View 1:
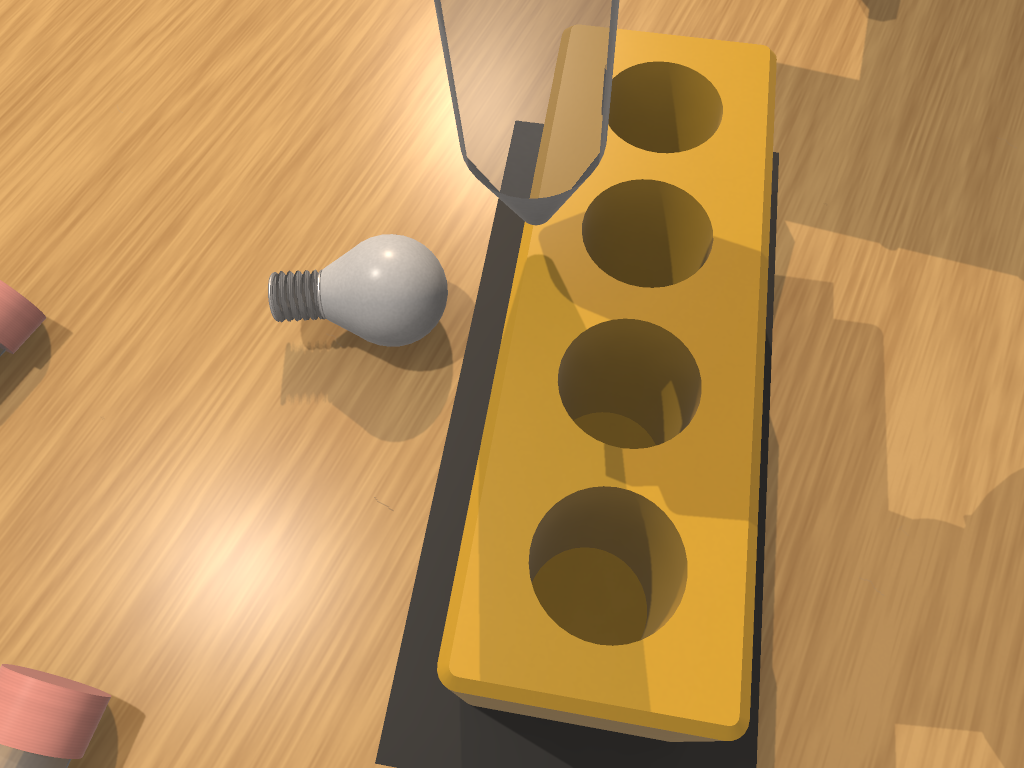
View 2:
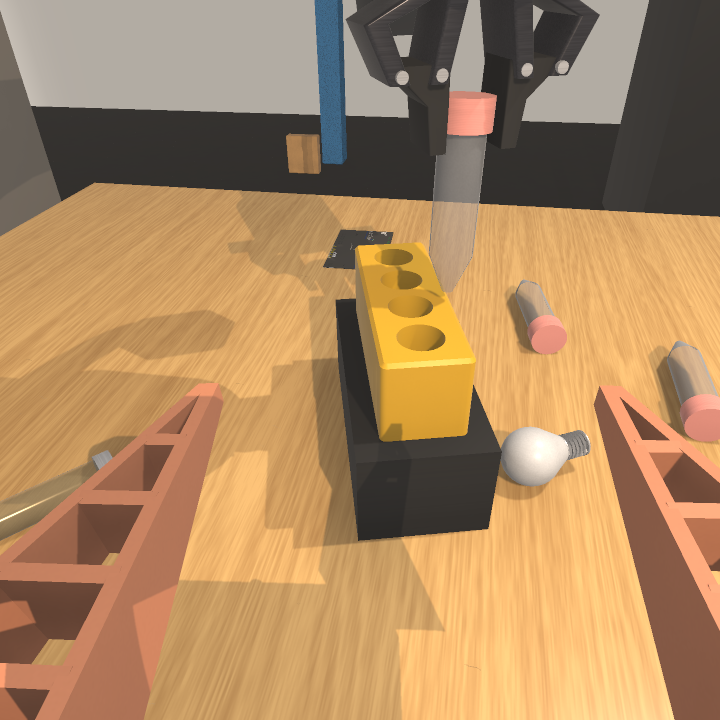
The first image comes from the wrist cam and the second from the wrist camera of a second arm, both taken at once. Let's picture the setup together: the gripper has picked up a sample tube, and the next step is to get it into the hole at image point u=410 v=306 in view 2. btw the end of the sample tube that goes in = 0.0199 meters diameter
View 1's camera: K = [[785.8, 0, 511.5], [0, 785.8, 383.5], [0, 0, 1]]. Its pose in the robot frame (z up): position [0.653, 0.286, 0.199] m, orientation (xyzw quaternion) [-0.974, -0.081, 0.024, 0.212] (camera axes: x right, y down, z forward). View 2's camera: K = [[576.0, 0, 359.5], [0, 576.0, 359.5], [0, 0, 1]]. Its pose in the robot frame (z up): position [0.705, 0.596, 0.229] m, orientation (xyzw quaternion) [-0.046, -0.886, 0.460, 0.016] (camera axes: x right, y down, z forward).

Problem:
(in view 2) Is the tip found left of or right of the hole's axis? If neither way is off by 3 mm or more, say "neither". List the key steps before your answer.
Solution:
Tip at (447, 290), hole at (410, 306)
Gap along the axis ≈ 5.5 mm
Pushed straight in, it lands at (446, 300)
Its miss has a component of 35.5 px right
Scale that way ≈ 2.13 px/mm
Offset = 35.5 / 2.13 = 16.7 mm
=> right

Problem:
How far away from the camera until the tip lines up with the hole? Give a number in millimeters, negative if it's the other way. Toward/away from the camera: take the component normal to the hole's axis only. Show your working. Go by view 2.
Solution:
View 2: tip at (447, 290), hole at (410, 306)
View 1: tip at (536, 211), hole at (647, 231)
Let g be the gap along the axis, d the offset away from view 2's camera, and s the offset to the right in view 2
s ≈ 16.7 mm
In view 2 it looks 8.0 mm out along the axis: 0.87 g + 0.5 d - 0.02 s = 8.0
In view 1 it looks -0.6 mm out along the axis: 0.6 g - 0.8 d + 0.1 s = -0.6
Solving: g = 5.6 mm, d = 7.0 mm
=> -7.0

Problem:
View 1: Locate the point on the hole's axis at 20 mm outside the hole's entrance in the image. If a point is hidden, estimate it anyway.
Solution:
(668, 146)

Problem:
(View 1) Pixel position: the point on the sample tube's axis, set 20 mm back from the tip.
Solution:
(532, 125)

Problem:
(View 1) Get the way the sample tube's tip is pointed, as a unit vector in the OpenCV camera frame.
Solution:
[0.05, 0.36, 0.93]

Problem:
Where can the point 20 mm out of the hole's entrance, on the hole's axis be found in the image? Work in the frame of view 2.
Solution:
(411, 267)

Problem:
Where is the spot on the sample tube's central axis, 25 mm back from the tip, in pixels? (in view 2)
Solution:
(452, 239)

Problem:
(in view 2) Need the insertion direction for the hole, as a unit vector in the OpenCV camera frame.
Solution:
[0.01, 0.82, 0.58]

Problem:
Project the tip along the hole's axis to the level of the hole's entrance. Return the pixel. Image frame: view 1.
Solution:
(535, 232)
